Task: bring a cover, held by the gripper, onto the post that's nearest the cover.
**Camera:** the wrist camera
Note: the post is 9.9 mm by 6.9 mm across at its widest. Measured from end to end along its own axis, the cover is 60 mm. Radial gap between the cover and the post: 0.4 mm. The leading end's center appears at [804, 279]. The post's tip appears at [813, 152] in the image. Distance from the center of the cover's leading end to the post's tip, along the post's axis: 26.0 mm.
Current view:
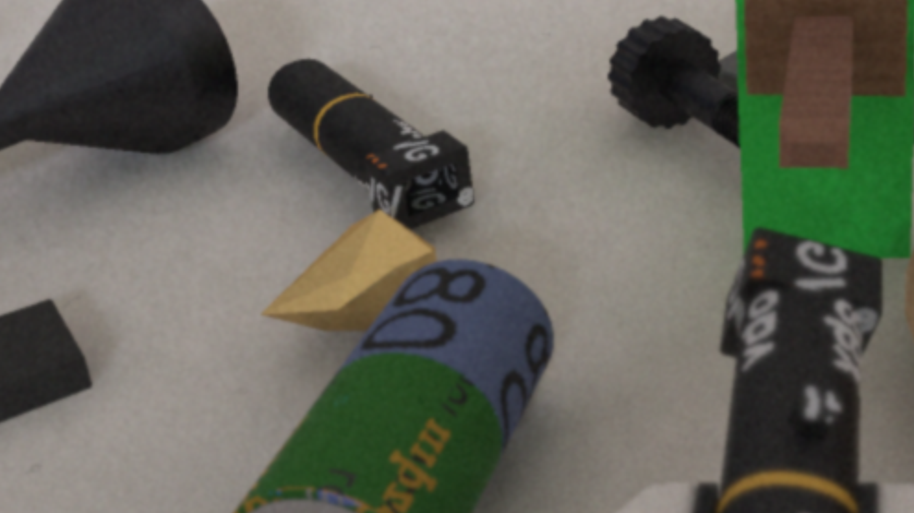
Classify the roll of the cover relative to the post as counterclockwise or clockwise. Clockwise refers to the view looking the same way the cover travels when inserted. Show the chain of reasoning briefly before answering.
Across its leading end, its midline runs from [739, 263] to [867, 295]
Matched to the post, that would run from [737, 279] to [870, 280]
So it's rolled about 18° clockwise
Final answer: clockwise

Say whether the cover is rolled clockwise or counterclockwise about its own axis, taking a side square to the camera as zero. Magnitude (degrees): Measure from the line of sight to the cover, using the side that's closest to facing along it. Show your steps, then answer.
Across its leading end, its midline runs from [739, 263] to [867, 295]
Square to the camera, that would run from [737, 276] to [870, 283]
So it's rolled about 14° clockwise
Final answer: clockwise, 14 degrees

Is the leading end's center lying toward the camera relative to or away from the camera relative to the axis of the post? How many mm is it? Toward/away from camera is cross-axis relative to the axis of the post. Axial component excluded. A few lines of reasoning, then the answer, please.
Leading end at [804, 279], post at [813, 152]
Gap along the axis ≈ 26.0 mm
Pushed straight on, it lands at [813, 176]
Its miss has a component of 23.2 px away from the camera
Scale that way ≈ 6.14 px/mm
Offset = 23.2 / 6.14 = 3.8 mm
Final answer: away, 3.8 mm

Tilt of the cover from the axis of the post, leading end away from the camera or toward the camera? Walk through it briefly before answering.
If it were straight, the cover would be seen about 34° from end-on
It's seen about 43° from end-on
Its back end leans 43 - 34 = 9° away from the camera, so its leading end points toward the camera
Final answer: toward
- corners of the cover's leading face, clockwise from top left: [755, 223], [885, 257], [850, 332], [724, 302]
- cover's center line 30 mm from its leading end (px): [790, 478]
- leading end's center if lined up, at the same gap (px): [804, 254]
